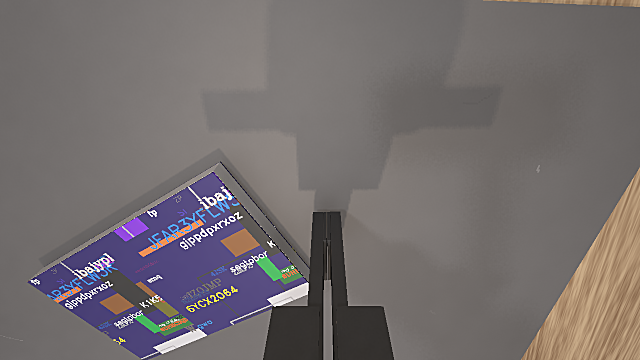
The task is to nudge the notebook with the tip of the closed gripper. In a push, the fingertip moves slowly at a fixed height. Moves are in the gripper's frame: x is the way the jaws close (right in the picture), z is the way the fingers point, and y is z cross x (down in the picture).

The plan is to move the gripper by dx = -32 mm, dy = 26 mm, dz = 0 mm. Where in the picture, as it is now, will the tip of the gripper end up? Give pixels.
[266, 270]

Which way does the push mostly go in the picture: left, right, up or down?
left

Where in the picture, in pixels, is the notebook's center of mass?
[175, 278]

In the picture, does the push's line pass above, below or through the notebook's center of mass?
Below it

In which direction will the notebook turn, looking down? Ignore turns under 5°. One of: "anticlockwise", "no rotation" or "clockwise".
clockwise

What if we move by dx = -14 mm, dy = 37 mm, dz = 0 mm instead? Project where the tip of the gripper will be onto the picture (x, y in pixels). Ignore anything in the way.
[301, 284]

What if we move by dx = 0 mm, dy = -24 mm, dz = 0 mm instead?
[326, 188]
